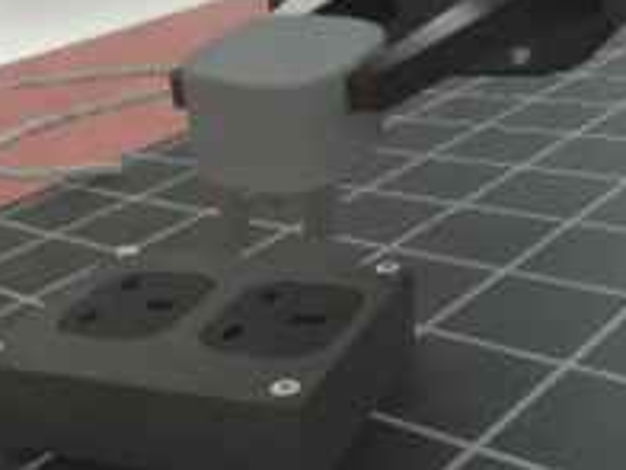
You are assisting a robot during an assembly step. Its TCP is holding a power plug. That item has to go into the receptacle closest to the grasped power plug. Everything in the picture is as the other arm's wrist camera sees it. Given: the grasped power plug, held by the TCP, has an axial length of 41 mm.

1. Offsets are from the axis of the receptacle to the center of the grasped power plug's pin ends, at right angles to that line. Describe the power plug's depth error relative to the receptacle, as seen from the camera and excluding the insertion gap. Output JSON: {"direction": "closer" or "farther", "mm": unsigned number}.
{"direction": "closer", "mm": 14.3}
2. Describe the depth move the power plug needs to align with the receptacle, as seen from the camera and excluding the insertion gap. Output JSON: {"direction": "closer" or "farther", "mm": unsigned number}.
{"direction": "farther", "mm": 14.3}
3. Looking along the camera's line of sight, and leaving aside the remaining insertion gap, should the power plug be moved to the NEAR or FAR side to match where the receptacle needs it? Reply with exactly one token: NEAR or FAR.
FAR
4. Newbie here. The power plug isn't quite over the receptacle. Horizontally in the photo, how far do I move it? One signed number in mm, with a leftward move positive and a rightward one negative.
+5.7 mm
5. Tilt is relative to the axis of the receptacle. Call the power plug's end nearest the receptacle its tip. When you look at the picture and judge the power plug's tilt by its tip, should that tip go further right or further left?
The tip should go further right.
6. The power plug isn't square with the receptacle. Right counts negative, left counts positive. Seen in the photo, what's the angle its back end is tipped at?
-3.1°
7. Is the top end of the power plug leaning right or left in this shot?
Right.
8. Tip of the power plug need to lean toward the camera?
Yes
